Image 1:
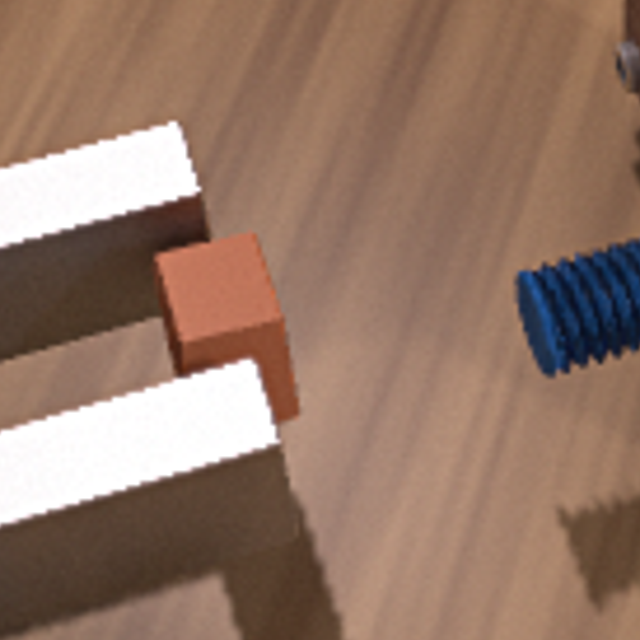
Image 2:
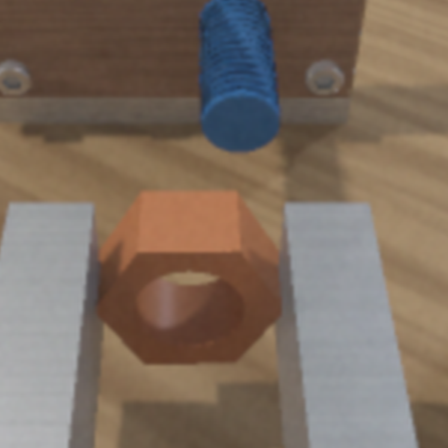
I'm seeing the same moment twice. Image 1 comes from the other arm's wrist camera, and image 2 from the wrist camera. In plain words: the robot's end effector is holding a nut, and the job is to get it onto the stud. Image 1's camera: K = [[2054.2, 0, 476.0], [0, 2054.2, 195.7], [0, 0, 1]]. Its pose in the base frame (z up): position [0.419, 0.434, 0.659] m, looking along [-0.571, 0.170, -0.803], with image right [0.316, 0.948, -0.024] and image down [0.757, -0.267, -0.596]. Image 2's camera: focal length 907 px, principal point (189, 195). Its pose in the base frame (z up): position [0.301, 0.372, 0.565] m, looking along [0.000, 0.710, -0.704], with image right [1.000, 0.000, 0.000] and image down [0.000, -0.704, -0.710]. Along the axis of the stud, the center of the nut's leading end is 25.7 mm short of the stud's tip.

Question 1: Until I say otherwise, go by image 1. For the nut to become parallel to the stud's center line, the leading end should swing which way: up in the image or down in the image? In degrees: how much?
Up, 2°
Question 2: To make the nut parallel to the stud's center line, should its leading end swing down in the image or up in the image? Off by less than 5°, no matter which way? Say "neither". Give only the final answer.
neither
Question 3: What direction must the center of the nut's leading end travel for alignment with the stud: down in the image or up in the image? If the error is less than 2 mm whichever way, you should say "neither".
Down
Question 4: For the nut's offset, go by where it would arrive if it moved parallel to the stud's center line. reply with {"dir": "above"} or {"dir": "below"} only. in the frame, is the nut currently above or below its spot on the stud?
{"dir": "above"}
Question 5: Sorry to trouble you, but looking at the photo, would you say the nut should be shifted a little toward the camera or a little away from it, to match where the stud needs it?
toward
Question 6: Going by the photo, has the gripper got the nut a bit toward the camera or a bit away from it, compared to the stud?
A bit away from the camera, 2.5 mm.
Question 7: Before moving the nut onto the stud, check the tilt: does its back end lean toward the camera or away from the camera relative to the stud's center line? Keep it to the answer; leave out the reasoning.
Toward
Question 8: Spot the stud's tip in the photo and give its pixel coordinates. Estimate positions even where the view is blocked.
(532, 325)
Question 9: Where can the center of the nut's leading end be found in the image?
(273, 327)
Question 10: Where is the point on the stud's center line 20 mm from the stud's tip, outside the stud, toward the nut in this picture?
(347, 379)
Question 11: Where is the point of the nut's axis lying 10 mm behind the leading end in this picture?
(178, 351)
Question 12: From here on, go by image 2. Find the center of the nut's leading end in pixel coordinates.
(189, 249)
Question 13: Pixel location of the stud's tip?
(240, 125)
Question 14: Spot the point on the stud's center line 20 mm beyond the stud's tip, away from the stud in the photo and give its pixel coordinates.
(247, 225)
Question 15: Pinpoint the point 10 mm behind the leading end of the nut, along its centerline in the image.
(189, 309)
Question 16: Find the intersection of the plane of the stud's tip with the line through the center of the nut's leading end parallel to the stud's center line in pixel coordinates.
(189, 115)
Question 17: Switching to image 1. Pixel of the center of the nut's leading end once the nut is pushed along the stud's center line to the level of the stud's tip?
(508, 259)
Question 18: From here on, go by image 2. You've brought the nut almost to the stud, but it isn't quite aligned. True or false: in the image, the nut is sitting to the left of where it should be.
True
